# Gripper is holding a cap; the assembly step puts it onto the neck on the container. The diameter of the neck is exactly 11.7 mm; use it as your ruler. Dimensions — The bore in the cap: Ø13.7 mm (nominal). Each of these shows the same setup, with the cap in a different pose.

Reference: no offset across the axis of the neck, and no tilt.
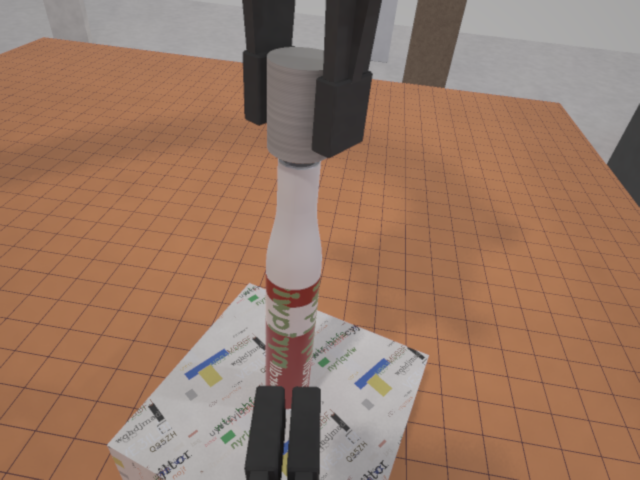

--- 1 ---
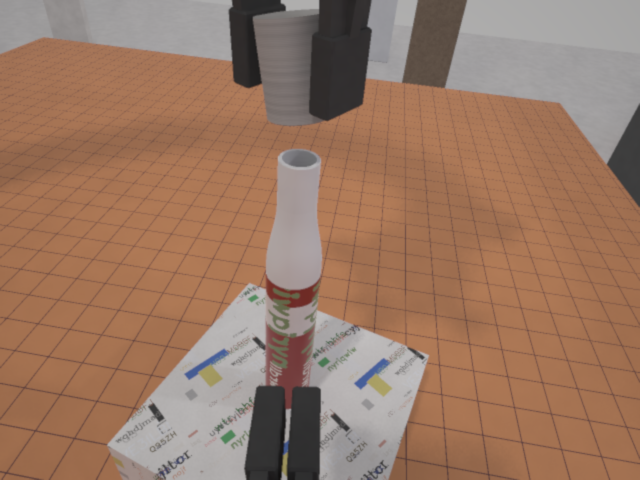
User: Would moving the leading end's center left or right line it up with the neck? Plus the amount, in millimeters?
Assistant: 0.0 mm
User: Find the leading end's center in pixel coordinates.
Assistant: (301, 115)
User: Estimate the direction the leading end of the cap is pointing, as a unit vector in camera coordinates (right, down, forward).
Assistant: [0.08, 0.85, 0.53]

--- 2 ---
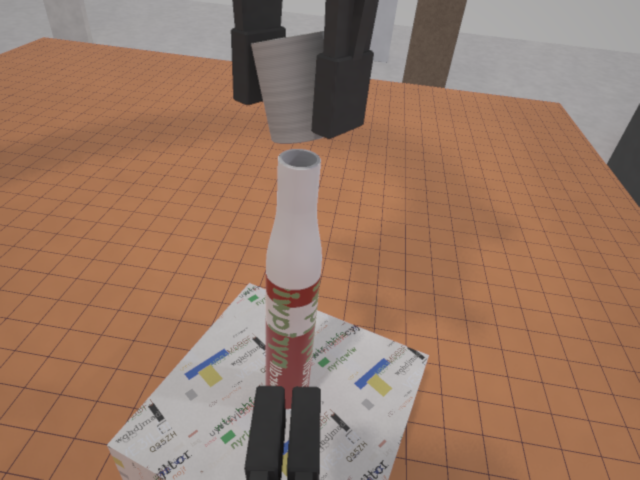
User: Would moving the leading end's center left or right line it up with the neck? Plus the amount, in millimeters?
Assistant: Left, 1.1 mm
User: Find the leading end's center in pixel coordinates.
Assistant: (305, 134)
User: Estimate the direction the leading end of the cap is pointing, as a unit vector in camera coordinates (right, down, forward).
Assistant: [0.16, 0.89, 0.43]

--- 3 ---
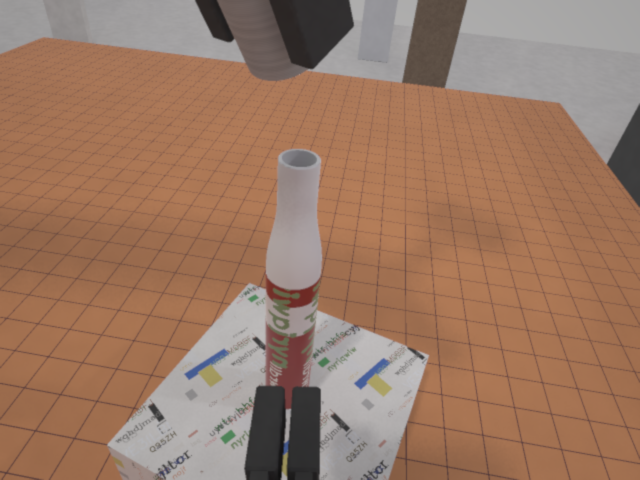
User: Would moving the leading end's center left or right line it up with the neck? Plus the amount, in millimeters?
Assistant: Right, 4.4 mm
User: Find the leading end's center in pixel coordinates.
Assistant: (285, 54)
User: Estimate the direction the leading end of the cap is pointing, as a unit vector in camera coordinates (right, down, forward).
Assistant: [0.24, 0.51, 0.83]

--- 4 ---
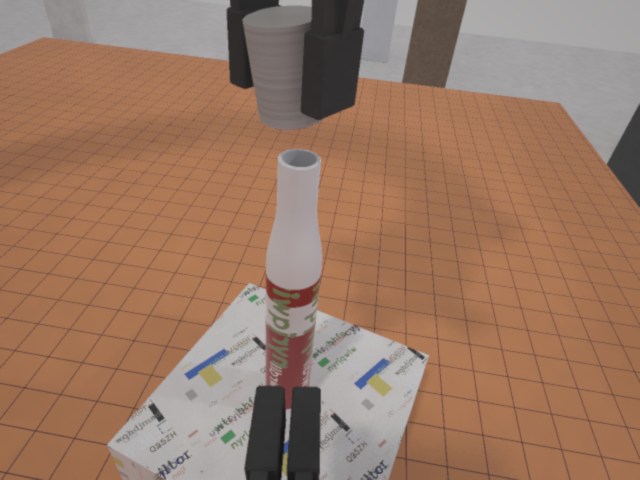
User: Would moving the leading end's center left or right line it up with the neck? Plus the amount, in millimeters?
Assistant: Right, 2.1 mm
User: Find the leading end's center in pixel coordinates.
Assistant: (293, 114)
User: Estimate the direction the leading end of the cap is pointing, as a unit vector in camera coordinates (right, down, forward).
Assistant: [0.07, 0.75, 0.66]

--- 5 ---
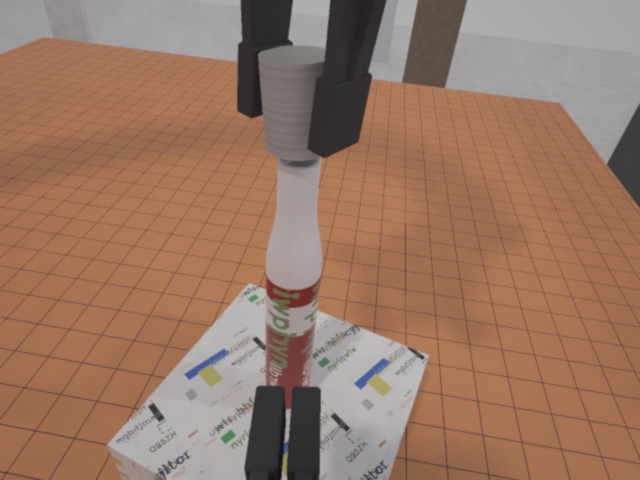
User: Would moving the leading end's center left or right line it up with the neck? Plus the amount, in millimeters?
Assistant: Right, 0.3 mm
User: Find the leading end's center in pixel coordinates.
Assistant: (298, 146)
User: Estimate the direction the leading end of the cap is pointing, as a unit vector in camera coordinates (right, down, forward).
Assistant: [0.00, 0.80, 0.60]

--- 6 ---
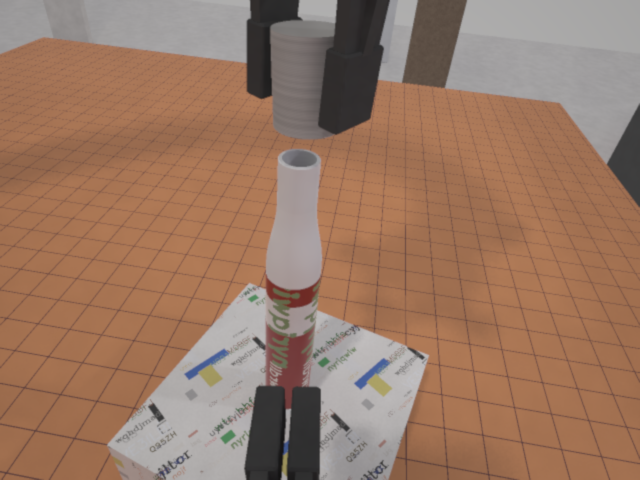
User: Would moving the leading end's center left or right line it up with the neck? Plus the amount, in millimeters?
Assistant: Left, 1.6 mm
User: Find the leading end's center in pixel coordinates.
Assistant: (307, 125)
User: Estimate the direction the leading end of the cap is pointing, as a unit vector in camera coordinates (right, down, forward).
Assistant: [-0.04, 0.80, 0.60]

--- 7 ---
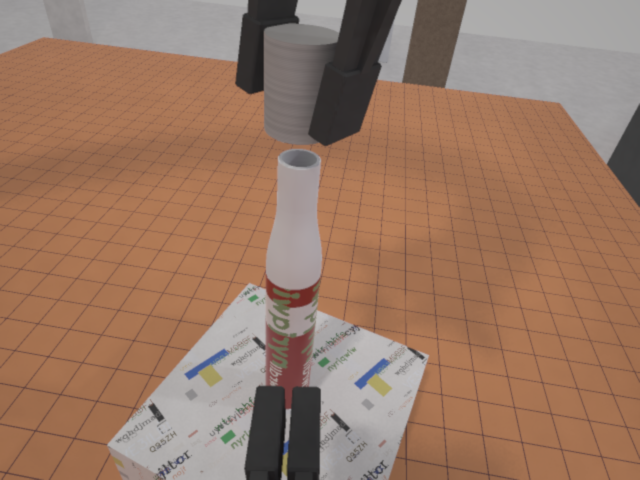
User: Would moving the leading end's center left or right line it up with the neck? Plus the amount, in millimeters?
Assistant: Right, 0.6 mm
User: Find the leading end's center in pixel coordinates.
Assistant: (298, 129)
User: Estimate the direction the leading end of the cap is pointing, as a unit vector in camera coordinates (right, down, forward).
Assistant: [-0.08, 0.78, 0.62]
